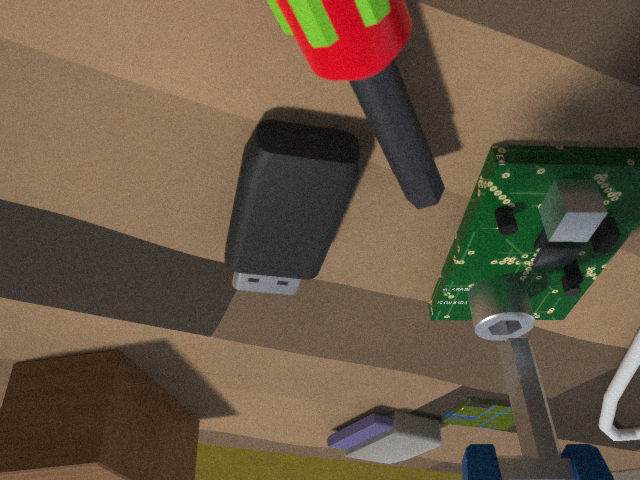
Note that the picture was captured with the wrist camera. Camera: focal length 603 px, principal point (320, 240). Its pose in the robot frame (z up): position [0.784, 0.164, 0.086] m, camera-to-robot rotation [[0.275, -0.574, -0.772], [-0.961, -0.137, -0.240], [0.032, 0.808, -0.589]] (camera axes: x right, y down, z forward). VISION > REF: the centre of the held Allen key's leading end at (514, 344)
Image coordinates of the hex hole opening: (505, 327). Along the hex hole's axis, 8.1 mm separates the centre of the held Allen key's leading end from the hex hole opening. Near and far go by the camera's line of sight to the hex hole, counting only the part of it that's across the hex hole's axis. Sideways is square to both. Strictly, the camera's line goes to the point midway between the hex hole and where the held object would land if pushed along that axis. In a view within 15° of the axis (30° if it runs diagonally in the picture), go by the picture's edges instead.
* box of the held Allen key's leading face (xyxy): [500, 337, 528, 351]
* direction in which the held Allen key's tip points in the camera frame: [0.00, -0.74, 0.67]
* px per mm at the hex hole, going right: 4.1
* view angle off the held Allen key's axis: 59 degrees
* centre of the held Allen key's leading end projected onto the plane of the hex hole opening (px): (506, 313)
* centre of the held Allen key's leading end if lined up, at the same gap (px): (512, 357)

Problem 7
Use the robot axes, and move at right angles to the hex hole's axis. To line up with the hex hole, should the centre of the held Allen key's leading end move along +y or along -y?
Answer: -y

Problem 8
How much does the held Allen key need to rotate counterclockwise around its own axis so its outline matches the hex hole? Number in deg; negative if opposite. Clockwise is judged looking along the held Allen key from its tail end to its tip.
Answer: -3

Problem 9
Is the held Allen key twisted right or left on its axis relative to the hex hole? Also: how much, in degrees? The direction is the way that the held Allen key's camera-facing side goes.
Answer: left, 3 degrees

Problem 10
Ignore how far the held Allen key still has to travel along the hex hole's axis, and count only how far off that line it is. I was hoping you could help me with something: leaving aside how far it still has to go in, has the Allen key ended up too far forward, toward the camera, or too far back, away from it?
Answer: forward

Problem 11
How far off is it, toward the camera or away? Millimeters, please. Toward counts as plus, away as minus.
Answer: +7.2 mm

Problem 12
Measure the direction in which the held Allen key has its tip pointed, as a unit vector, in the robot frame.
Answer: [-0.09, -0.06, -0.99]

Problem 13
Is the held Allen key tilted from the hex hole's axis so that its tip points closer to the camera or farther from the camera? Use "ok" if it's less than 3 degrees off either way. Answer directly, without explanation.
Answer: farther

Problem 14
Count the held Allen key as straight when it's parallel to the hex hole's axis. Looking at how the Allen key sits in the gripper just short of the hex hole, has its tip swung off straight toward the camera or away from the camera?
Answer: Its tip has swung 6° away from the camera.

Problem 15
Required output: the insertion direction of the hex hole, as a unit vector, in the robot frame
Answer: [0.00, 0.00, -1.00]

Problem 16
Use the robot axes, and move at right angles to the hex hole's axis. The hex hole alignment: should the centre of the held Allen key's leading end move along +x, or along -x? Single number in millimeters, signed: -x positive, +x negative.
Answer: 6.6
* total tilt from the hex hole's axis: 6 degrees
